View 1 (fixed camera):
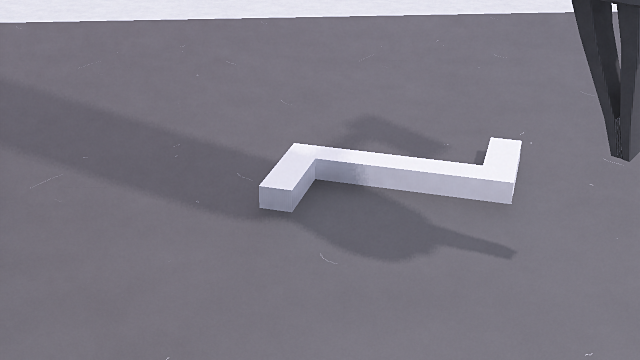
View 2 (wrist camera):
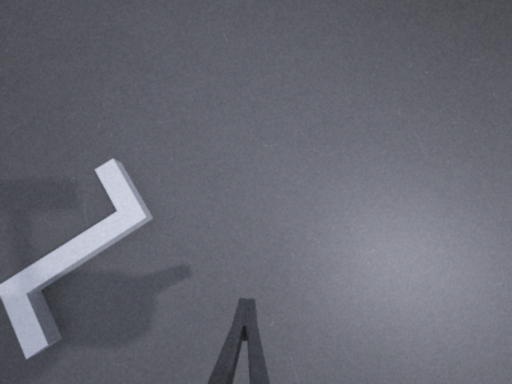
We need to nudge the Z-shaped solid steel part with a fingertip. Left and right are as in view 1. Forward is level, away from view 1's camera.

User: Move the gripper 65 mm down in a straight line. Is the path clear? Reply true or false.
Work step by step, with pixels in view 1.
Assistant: Path of the gripper's tip: (626, 152) to (607, 261)
Height above the table: 95 mm to 30 mm
Nothing is in the way.
Answer: true
